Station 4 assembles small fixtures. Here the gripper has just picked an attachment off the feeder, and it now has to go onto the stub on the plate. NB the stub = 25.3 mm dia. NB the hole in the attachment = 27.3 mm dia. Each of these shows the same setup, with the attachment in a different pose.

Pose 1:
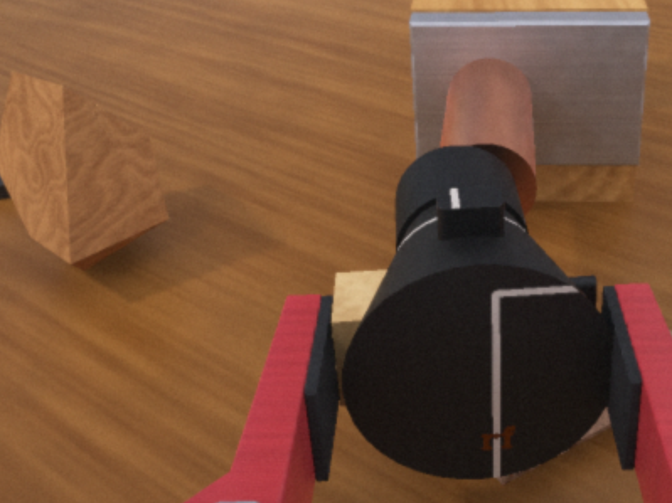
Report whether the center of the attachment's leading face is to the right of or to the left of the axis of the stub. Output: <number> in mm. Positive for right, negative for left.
-7

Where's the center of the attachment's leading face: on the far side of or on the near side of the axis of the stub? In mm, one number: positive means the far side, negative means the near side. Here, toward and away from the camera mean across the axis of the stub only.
2

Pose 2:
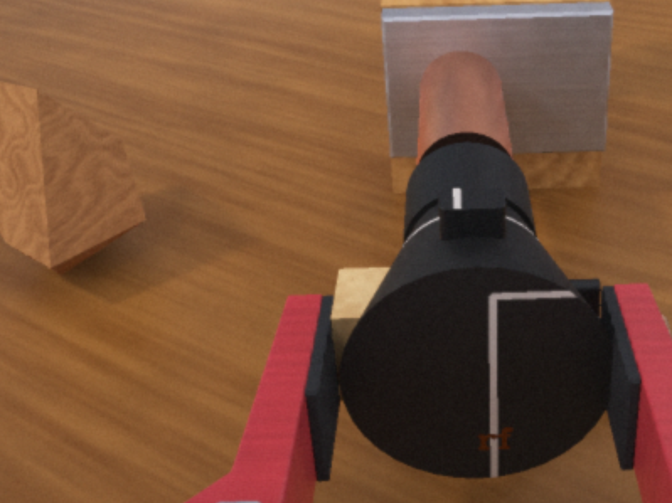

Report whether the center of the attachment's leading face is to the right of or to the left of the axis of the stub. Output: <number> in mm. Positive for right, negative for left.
0

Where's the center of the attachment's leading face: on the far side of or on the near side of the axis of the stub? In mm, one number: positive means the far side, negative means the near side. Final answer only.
0

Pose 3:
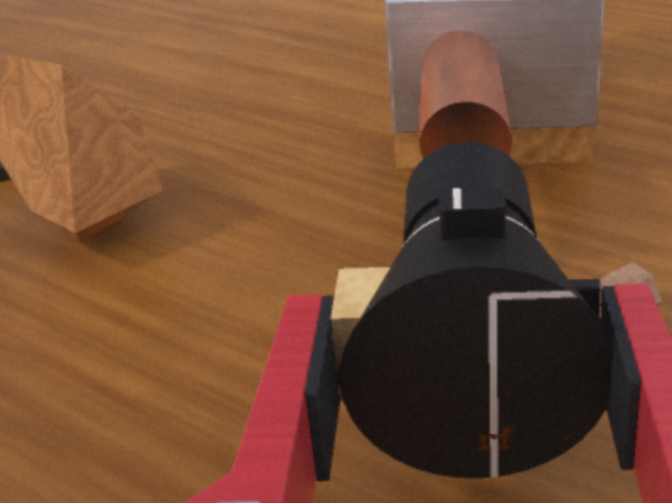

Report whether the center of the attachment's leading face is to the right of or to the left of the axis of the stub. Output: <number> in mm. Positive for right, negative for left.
-1

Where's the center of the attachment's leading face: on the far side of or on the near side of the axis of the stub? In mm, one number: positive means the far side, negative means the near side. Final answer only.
0
